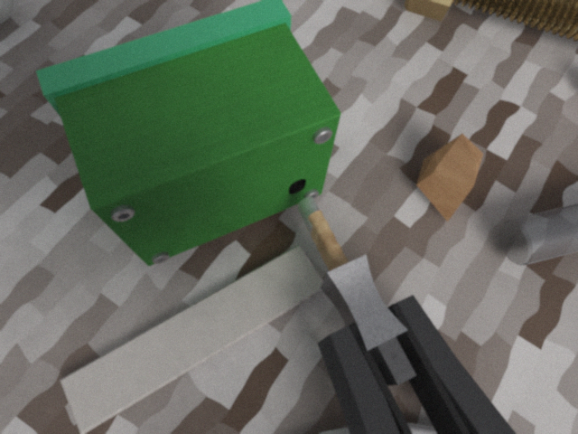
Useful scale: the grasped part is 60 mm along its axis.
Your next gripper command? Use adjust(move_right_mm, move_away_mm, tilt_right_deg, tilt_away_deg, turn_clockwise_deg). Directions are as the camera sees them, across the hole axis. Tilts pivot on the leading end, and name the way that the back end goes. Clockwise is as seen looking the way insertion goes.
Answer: adjust(0.3, -0.3, 0, 0, 0)

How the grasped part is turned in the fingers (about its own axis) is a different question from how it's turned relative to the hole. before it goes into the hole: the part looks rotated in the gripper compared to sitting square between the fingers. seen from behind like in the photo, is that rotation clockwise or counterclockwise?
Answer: counterclockwise

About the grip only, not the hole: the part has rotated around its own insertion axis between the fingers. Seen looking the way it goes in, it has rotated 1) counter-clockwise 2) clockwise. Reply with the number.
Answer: 1

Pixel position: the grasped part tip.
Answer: (305, 203)

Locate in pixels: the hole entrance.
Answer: (297, 186)

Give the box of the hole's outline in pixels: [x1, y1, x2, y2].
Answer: [288, 178, 306, 194]

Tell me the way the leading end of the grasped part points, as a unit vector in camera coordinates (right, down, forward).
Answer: [-0.43, -0.84, 0.33]

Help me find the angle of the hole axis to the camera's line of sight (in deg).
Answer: 67

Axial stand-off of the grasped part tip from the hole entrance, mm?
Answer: 6.2 mm

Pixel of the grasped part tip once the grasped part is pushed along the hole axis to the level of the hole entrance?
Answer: (296, 187)
